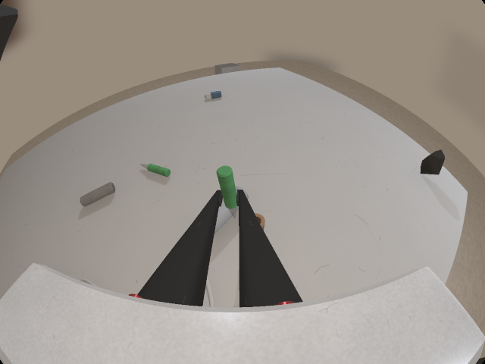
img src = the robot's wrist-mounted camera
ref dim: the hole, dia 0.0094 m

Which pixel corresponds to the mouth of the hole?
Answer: (255, 220)
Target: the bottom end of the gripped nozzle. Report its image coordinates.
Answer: (234, 217)
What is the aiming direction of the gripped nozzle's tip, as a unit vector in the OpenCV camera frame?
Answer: [0.09, 0.70, 0.71]
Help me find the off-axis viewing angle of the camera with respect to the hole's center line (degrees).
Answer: 31 degrees
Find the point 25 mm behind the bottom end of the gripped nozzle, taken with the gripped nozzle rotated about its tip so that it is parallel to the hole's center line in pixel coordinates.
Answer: (233, 200)
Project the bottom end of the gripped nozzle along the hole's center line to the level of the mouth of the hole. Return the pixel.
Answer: (234, 218)
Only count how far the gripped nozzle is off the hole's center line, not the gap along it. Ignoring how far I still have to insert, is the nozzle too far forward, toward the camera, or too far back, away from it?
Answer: It's too far back.
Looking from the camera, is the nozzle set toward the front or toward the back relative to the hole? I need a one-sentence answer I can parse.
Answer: It is set toward the back.
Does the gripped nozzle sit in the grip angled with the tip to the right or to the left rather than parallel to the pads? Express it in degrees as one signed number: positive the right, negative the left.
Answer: 5
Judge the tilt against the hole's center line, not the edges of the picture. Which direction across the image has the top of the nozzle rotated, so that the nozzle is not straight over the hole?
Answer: Left
